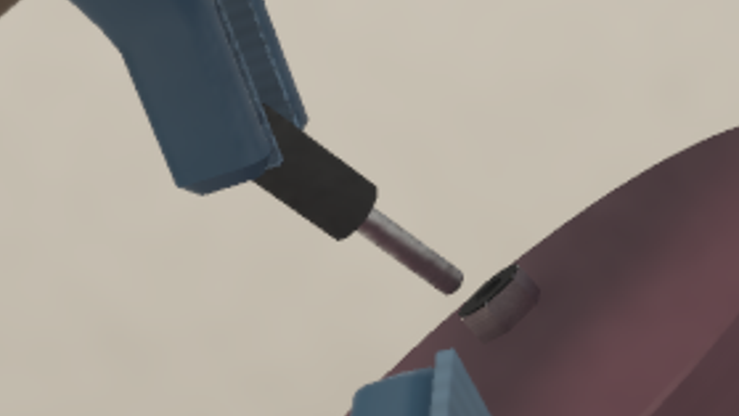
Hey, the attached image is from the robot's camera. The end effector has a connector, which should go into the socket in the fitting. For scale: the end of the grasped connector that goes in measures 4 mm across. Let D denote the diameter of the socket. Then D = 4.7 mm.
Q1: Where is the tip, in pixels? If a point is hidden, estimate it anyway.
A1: (455, 285)
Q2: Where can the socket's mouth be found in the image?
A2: (488, 289)
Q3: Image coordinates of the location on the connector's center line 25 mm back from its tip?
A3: (313, 181)
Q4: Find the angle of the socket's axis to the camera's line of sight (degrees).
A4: 79.2 degrees
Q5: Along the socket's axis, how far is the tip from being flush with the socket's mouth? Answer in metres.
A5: 0.0033 m
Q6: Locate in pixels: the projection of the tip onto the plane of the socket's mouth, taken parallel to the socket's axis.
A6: (471, 302)
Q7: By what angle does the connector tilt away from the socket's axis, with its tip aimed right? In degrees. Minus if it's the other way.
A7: 11.0
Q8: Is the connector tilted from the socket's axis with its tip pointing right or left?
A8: right
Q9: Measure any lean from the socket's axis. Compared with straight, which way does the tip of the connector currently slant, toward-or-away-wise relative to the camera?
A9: Away from the camera
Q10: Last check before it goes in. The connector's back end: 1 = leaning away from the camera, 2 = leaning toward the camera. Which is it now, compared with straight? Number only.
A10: 2
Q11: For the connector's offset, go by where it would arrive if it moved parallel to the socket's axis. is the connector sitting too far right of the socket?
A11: no
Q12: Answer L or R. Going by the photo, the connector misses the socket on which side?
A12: L
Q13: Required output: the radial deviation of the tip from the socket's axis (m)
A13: 0.0031 m
